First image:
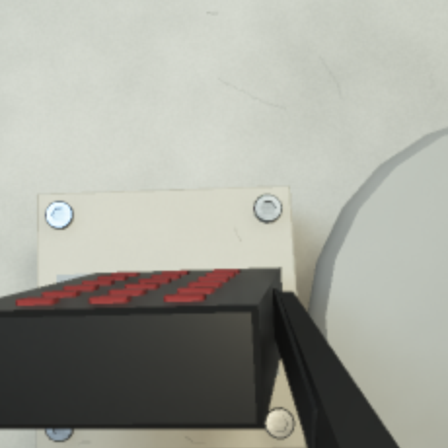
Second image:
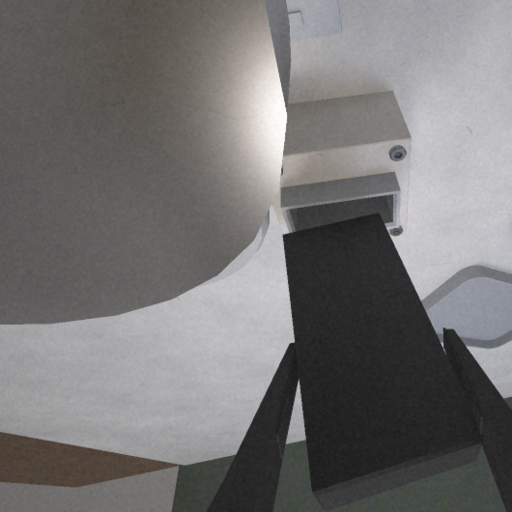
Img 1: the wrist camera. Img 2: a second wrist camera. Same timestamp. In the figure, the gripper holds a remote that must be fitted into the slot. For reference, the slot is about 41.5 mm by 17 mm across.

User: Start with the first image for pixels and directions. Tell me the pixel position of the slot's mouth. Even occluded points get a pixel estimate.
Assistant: (165, 324)
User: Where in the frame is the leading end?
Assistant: (188, 304)
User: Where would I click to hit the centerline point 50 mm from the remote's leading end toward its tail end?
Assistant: (148, 333)
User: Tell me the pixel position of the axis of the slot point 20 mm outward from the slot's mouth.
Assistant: (161, 318)
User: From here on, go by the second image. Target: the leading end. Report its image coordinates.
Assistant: (333, 235)
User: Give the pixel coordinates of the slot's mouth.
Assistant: (343, 218)
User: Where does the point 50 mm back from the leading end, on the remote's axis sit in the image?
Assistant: (363, 340)
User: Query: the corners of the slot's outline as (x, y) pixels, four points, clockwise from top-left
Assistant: (289, 211), (393, 196), (393, 224), (297, 238)
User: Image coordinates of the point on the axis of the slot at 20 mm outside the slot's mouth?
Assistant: (349, 257)
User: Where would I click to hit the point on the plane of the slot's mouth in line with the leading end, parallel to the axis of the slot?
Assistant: (332, 225)
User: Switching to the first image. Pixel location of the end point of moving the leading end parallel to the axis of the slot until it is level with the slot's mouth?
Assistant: (189, 306)
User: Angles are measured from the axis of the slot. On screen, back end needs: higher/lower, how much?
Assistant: Higher, 9.2°
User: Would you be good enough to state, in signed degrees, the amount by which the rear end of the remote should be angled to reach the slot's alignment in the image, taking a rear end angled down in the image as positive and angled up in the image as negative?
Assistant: -9.2°
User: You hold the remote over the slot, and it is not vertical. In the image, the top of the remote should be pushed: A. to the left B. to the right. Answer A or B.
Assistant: B
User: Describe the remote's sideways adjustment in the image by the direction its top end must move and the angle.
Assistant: Right, 6.3°
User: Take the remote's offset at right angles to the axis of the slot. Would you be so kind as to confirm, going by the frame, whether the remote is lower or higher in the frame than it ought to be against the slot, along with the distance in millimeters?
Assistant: Higher, 4 mm
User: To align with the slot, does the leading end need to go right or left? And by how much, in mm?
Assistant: left, 5 mm
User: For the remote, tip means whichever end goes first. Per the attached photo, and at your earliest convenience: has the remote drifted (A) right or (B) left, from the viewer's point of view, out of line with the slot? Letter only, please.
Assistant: A
